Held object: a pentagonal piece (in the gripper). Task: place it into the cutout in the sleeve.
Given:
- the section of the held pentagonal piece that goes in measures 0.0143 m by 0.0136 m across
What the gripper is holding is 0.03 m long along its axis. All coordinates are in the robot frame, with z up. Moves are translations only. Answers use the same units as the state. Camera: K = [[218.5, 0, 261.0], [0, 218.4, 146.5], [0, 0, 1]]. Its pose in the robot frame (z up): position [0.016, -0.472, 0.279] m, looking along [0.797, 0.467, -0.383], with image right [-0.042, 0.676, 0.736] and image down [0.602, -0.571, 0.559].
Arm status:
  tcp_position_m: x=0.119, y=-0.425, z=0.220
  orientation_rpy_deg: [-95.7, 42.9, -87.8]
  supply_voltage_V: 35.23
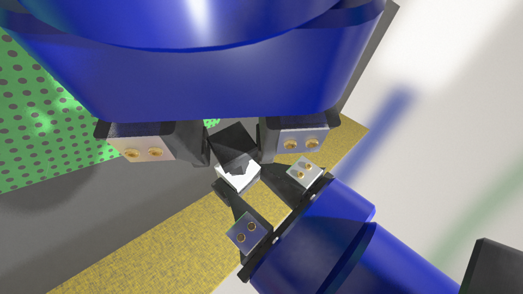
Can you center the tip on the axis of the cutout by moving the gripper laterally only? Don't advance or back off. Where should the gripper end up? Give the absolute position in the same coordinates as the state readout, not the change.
x=0.119, y=-0.424, z=0.218
